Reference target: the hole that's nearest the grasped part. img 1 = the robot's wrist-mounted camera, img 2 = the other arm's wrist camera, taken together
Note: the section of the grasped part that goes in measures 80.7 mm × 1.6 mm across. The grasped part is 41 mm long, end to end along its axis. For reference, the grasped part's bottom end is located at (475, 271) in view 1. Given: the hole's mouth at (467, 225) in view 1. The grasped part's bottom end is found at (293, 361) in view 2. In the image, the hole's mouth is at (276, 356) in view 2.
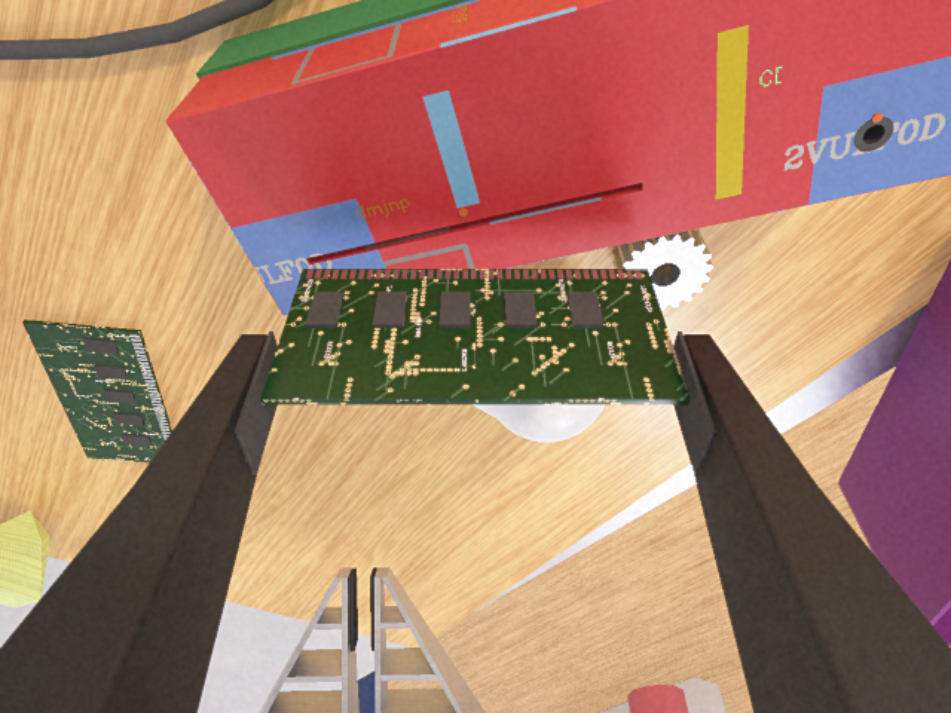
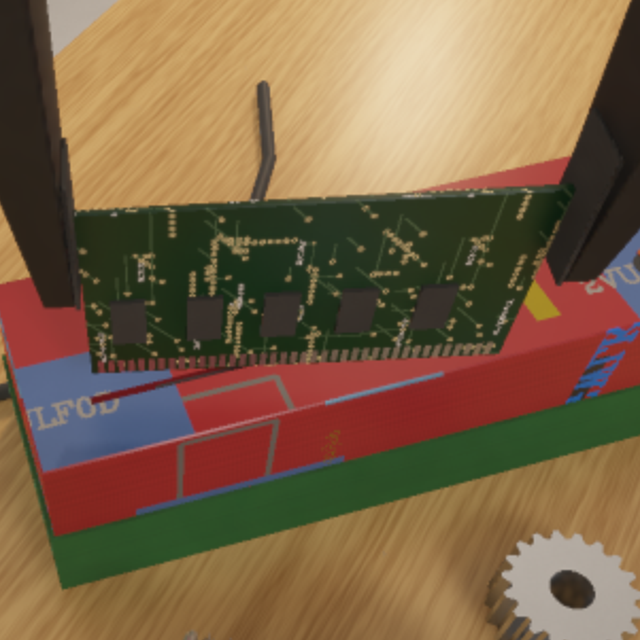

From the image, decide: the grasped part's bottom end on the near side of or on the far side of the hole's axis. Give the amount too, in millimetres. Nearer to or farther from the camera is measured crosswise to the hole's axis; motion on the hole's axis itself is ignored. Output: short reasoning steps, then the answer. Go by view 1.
View 1: leading end at (475, 271), hole at (467, 225)
View 2: leading end at (293, 361), hole at (276, 356)
Let g be the gap along the axis, d the offset away from view 1's camera, and s the offset to the right in view 1
s ≈ 1.8 mm
In view 1 it looks 10.4 mm out along the axis: 0.53 g + 0.85 d - 0.01 s = 10.4
In view 2 it looks -0.7 mm out along the axis: 0.66 g - 0.73 d + 0.17 s = -0.7
Solving: g = 7.1 mm, d = 7.8 mm
Answer: far side, 7.8 mm

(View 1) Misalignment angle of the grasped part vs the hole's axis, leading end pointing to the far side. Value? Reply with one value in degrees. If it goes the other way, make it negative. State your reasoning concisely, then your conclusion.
If it were straight, the grasped part would be seen about 36° from end-on
It's seen about 37° from end-on
Its rear end leans 37 - 36 = 1° to the far side, so its leading end points to the near side
Answer: -1

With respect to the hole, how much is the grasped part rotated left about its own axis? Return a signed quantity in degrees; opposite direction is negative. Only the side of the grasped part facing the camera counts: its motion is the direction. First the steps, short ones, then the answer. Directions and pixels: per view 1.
Across its leading end, its midline runs from (311, 271) to (639, 271)
Matched to the hole, that would run from (323, 302) to (642, 237)
So it's rolled about 14° right
Answer: -14

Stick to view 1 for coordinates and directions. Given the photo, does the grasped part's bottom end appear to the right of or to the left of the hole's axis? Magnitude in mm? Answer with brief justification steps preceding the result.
Leading end at (475, 271), hole at (467, 225)
Gap along the axis ≈ 7.2 mm
Pushed straight in, it lands at (475, 253)
Its miss has a component of 7.7 px right
Scale that way ≈ 4.19 px/mm
Offset = 7.7 / 4.19 = 1.8 mm
Answer: right, 1.8 mm
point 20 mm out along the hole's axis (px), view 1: (467, 276)
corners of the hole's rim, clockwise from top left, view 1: (311, 257), (635, 183), (636, 191), (314, 263)
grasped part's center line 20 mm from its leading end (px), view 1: (475, 328)
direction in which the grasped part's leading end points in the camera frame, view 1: [0.00, -0.70, 0.71]
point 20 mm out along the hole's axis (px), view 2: (286, 287)
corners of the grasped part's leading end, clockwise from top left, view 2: (101, 367), (487, 349), (489, 355), (101, 374)
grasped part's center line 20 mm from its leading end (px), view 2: (305, 291)
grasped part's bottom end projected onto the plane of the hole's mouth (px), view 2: (289, 384)

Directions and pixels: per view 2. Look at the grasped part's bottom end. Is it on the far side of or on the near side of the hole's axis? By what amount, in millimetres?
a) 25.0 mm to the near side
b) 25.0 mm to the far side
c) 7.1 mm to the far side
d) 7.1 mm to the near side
d

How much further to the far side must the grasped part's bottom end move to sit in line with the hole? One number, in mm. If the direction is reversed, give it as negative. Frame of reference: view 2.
7.1
